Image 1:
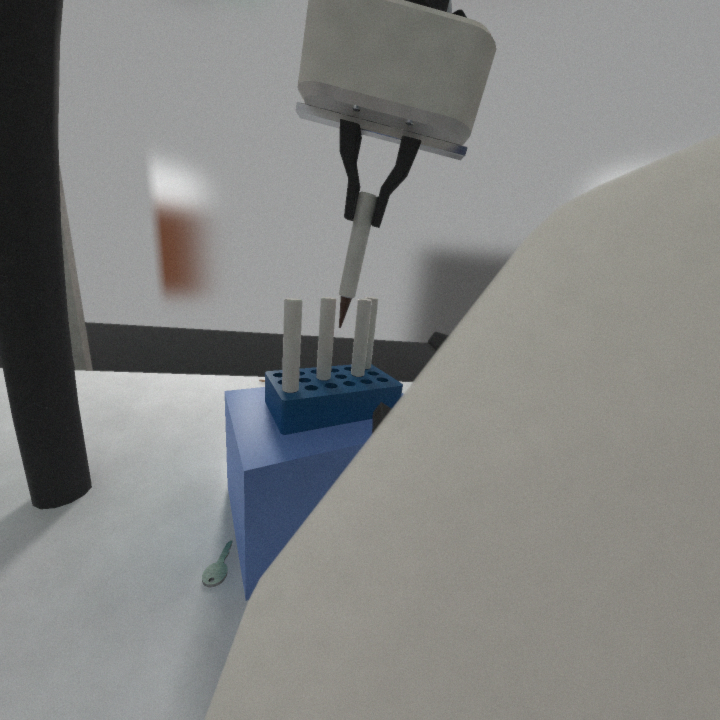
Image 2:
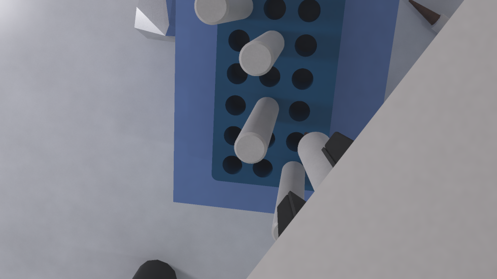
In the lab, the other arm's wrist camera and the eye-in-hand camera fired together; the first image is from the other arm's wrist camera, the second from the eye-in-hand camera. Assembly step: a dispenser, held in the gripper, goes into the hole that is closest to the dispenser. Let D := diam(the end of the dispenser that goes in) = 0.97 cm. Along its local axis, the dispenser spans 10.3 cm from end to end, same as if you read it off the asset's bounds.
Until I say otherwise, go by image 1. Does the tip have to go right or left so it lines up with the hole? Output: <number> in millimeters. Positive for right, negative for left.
-3.8

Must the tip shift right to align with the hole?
no

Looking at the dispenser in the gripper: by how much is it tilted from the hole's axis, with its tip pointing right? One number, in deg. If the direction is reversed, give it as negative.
-7

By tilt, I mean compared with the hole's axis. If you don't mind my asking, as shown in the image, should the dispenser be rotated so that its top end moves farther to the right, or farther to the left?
Its top end should move 7° farther to the left.

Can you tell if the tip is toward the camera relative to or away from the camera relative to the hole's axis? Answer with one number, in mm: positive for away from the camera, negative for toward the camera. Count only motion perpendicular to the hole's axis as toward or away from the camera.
-2.8

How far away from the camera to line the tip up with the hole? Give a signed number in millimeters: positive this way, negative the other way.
2.8

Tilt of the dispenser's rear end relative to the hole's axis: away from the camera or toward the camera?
toward

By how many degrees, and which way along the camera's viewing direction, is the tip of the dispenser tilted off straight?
5° away from the camera
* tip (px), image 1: (339, 327)
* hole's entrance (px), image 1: (331, 385)
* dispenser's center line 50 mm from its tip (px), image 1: (352, 267)
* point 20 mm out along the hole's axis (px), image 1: (332, 364)
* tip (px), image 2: (306, 134)
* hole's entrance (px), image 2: (299, 111)
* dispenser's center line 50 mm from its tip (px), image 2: (324, 164)
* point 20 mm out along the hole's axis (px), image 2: (298, 119)
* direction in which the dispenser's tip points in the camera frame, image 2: [0.00, -0.22, 0.98]
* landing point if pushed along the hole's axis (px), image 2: (307, 107)
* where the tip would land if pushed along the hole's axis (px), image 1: (335, 387)
